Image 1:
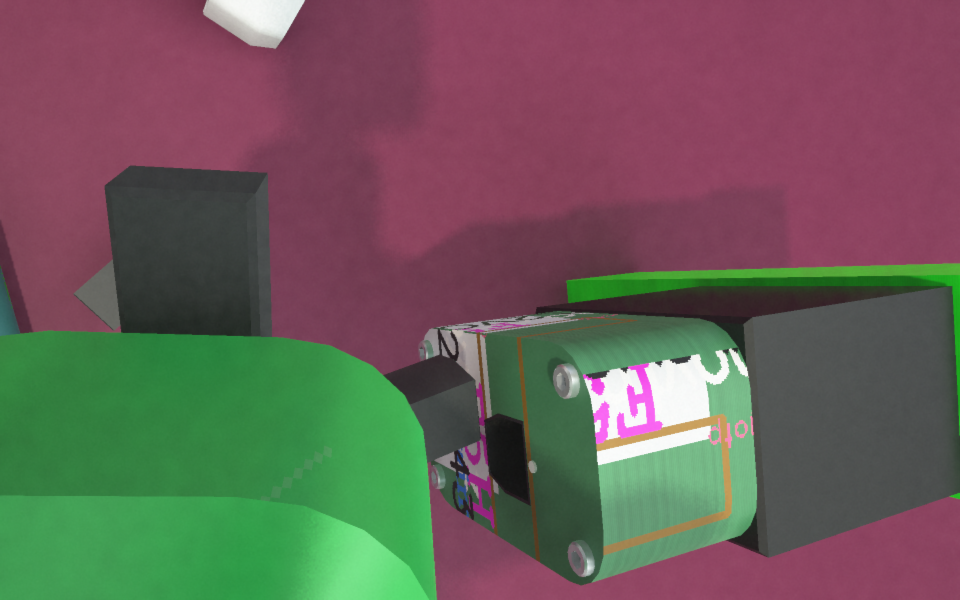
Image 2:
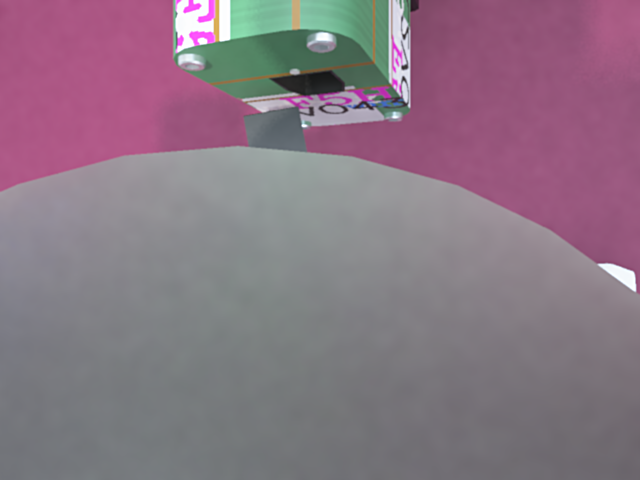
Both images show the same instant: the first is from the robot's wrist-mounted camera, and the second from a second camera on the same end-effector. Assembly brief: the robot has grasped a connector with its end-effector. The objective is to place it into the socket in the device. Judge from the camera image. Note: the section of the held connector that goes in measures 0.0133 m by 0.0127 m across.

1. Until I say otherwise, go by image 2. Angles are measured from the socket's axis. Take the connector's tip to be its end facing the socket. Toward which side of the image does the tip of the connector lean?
Left

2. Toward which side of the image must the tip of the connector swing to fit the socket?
Right

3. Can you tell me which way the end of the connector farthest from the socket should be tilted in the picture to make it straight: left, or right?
Left

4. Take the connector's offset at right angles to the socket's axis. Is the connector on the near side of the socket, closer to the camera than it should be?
No

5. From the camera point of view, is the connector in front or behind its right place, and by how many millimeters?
Behind, 8.4 mm

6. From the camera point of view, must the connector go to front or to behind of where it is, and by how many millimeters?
To front, 8.4 mm

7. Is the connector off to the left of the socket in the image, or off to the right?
It's off to the left.

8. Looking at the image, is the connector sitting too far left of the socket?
Yes

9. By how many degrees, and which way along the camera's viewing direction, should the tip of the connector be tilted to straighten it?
4° toward the camera
